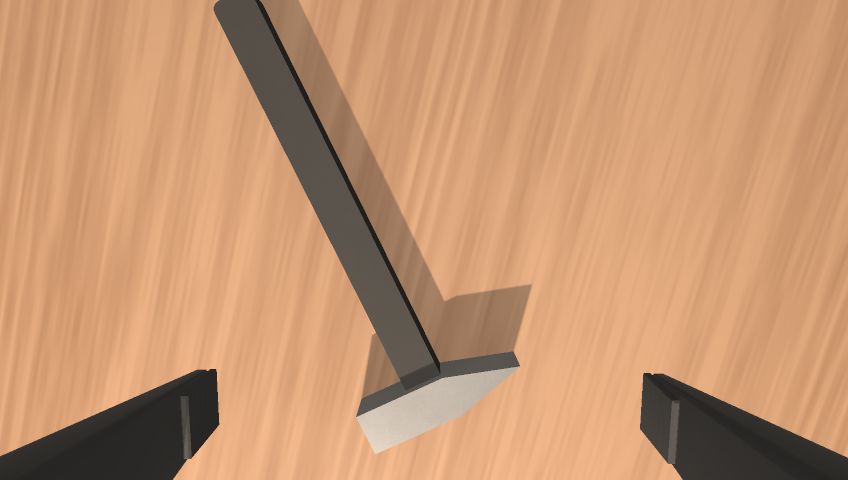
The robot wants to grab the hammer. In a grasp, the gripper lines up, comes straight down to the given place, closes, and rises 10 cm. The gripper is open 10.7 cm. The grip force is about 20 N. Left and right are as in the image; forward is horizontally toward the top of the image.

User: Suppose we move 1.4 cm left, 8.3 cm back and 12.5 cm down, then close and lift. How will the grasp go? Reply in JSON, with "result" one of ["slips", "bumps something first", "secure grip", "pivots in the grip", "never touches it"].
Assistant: {"result": "slips"}

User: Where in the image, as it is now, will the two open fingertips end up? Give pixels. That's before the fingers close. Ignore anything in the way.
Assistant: (296, 448) and (508, 450)

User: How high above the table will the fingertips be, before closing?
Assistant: 1.3 cm

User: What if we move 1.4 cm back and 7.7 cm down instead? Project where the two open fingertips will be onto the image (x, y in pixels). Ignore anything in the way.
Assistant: (295, 349) and (563, 352)

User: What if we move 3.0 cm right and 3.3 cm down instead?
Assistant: (355, 352) and (696, 355)
